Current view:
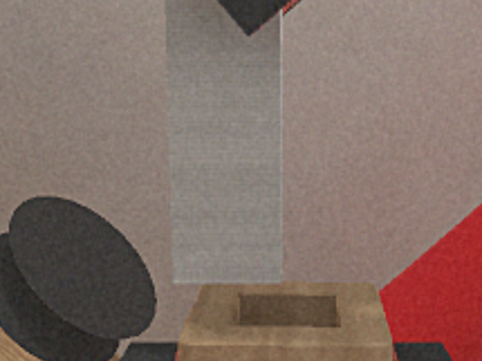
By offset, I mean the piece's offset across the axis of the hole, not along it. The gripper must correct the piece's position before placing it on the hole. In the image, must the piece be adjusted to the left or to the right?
To the right
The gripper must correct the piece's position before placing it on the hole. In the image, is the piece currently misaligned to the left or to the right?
To the left
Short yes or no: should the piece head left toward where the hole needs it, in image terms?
No
